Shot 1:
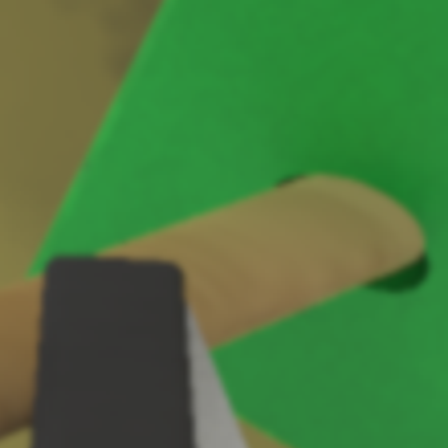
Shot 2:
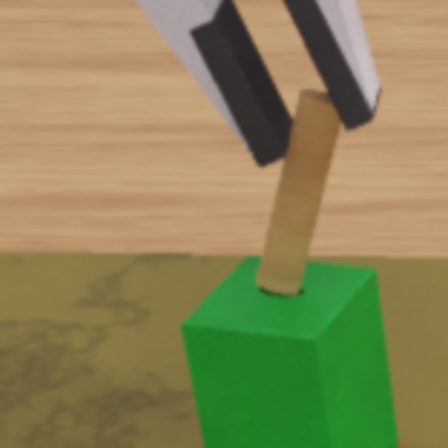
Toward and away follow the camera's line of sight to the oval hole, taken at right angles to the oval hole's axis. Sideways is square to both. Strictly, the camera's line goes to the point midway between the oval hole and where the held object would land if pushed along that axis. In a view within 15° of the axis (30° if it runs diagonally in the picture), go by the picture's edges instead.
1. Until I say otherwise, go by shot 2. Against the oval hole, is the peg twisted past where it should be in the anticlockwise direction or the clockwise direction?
anticlockwise
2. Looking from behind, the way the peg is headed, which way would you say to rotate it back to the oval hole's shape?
Clockwise.
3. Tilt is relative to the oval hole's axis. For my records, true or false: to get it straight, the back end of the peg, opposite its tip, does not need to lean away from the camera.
False
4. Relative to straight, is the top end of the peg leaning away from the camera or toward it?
It leans 9 degrees toward the camera.
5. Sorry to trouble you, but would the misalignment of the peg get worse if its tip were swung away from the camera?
Yes
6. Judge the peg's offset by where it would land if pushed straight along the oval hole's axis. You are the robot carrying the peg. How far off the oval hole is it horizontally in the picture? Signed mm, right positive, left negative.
-1 mm
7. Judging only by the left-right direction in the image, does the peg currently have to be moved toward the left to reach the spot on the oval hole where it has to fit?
No
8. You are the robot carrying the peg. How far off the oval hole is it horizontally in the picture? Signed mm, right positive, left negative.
-1 mm
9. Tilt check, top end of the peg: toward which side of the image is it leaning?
Right
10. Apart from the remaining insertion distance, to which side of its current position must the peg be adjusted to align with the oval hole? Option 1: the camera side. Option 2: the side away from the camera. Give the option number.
2
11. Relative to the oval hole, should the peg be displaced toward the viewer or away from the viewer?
Away from the viewer
